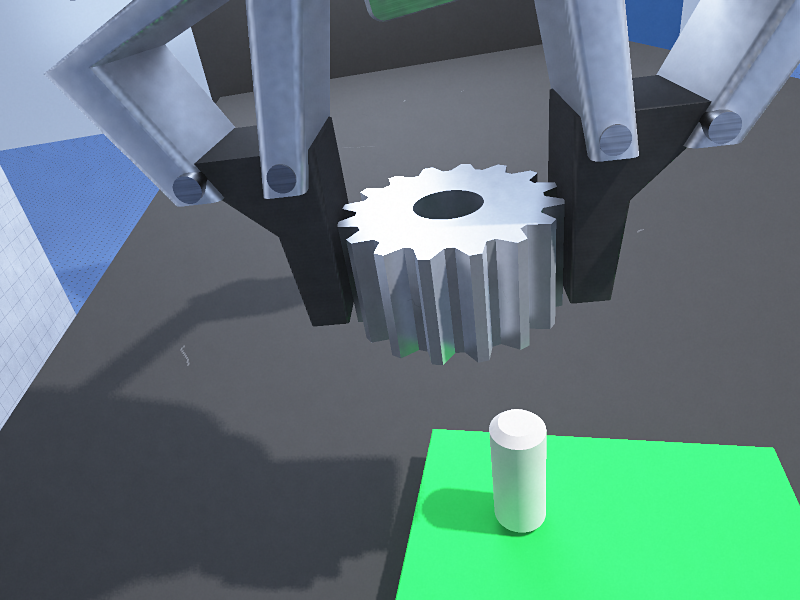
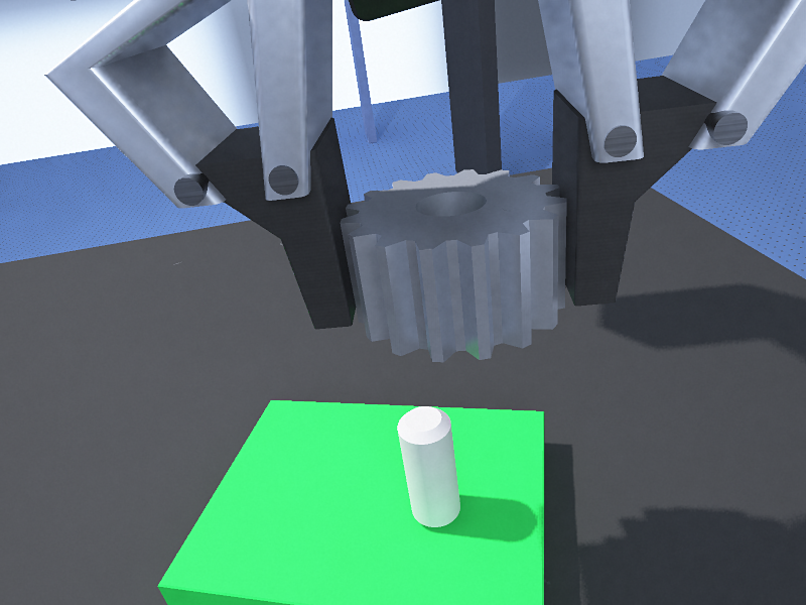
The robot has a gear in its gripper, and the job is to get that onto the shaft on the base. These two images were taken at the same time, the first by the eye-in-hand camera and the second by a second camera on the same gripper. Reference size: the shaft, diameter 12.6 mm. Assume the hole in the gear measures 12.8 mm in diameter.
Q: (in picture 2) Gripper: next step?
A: Move the gear 10.5 mm left and 3.3 mm farther from the camera. Then slide it straight on.
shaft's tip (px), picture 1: (517, 422)
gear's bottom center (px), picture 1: (457, 300)
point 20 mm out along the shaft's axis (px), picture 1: (514, 350)
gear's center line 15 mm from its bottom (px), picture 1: (450, 232)
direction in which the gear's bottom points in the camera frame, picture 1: [0.14, 0.84, 0.53]
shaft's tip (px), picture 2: (423, 418)
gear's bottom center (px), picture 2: (459, 302)
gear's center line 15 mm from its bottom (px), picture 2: (453, 232)
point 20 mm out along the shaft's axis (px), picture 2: (412, 347)
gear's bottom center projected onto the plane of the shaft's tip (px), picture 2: (470, 423)
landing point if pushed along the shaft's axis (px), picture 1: (468, 417)

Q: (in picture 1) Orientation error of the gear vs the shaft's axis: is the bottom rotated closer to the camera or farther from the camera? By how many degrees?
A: 1° farther

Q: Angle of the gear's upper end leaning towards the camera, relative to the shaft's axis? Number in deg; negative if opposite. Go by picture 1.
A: 1
